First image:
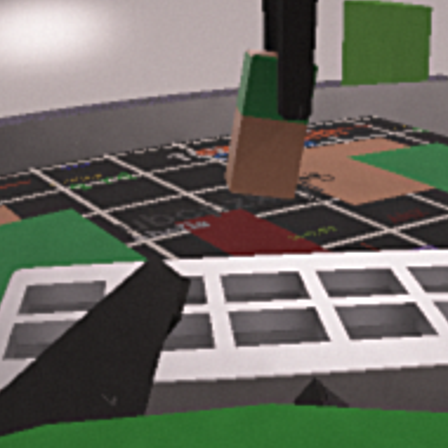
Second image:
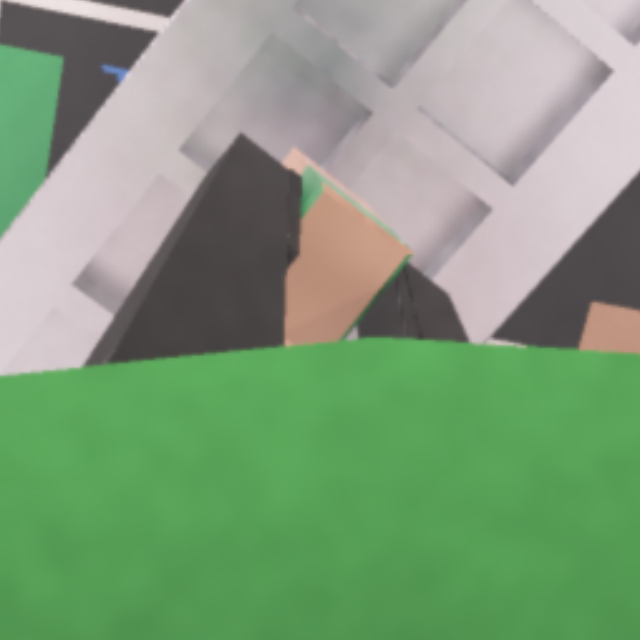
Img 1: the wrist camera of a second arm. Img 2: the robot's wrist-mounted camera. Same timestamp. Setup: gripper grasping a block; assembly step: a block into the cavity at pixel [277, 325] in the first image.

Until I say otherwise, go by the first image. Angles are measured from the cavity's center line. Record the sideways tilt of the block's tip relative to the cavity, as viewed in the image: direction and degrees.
Left, 9.0°
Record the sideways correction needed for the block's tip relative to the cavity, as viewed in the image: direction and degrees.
Right, 9.0°
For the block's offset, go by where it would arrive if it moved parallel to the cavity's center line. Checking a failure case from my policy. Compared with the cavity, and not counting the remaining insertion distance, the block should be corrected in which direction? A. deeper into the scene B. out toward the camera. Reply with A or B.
B
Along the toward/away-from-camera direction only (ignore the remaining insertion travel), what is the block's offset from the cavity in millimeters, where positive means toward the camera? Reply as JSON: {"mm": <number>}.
{"mm": -16.2}
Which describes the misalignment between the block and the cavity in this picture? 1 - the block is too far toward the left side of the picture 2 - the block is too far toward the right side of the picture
1
